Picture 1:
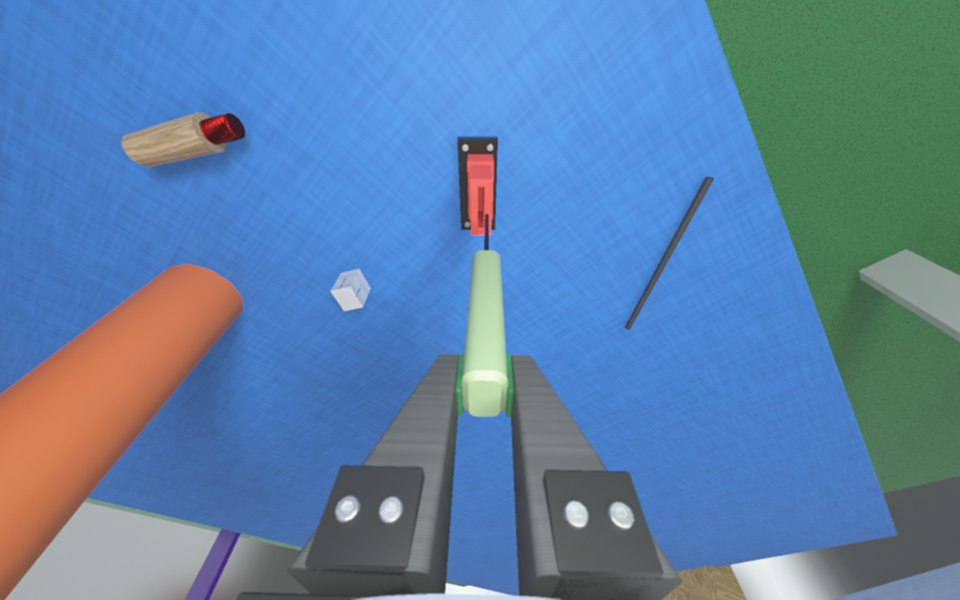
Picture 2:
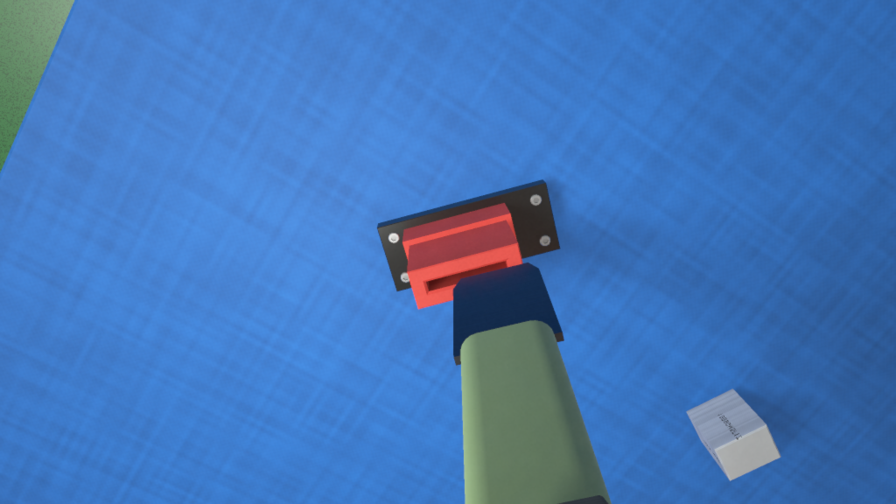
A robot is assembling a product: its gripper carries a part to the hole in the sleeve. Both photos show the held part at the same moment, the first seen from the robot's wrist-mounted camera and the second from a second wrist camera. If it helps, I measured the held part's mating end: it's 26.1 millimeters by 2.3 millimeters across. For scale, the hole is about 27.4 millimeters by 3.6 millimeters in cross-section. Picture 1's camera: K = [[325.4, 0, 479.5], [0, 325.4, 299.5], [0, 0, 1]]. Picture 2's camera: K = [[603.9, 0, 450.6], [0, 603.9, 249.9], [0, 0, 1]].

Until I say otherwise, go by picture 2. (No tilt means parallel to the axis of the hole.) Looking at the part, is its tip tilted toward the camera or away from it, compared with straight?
toward

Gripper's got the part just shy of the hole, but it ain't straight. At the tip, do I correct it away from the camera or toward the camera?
Away

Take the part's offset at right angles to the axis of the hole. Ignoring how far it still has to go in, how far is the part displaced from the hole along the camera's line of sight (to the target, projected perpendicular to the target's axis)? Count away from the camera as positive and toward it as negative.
-3.5 mm

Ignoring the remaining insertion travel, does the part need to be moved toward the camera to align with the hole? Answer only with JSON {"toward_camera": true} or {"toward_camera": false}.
{"toward_camera": false}

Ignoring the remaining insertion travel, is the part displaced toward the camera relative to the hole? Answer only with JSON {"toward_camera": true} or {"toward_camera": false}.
{"toward_camera": true}

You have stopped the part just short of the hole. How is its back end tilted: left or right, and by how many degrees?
Left, 3.0°

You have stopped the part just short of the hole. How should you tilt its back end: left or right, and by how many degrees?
Right, 3.0°

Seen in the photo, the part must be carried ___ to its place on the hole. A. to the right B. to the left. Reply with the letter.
B

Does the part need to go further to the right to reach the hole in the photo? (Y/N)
N

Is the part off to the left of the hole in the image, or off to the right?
It's off to the right.
